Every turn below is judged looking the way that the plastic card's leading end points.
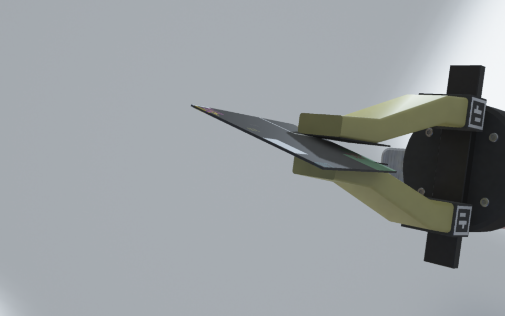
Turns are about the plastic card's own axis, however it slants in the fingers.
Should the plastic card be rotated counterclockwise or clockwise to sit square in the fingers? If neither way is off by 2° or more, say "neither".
Clockwise

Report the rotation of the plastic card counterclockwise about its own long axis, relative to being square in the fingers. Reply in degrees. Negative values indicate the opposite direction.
17
